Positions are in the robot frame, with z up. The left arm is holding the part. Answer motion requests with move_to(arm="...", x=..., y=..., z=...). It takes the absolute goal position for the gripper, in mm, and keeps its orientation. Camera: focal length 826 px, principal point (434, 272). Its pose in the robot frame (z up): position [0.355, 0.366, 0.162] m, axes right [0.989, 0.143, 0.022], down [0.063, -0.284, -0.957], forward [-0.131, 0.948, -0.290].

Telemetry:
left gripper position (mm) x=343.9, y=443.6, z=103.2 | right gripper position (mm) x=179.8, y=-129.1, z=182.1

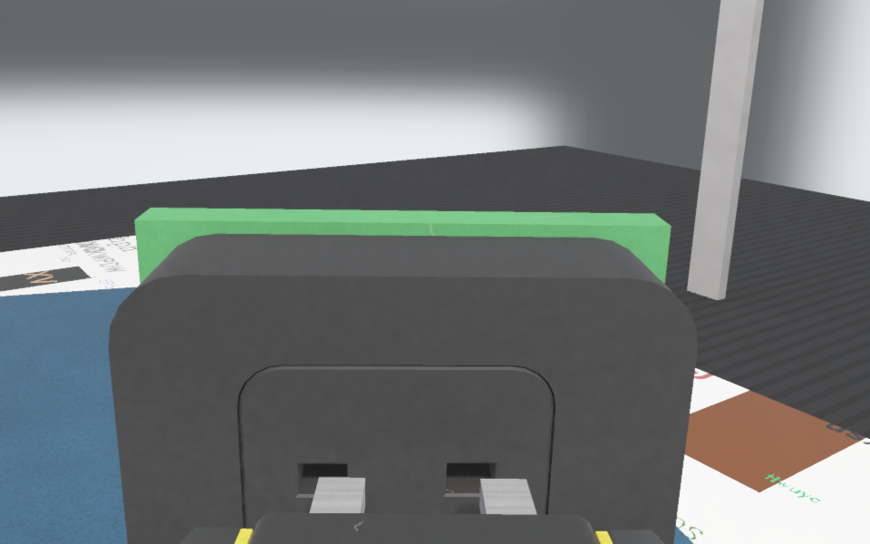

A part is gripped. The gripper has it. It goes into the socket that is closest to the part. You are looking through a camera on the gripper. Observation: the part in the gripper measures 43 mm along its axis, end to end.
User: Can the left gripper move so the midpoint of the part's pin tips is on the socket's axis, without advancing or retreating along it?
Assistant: move_to(arm="left", x=340.5, y=442.9, z=99.8)

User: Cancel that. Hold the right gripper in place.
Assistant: move_to(arm="right", x=179.8, y=-129.1, z=182.1)
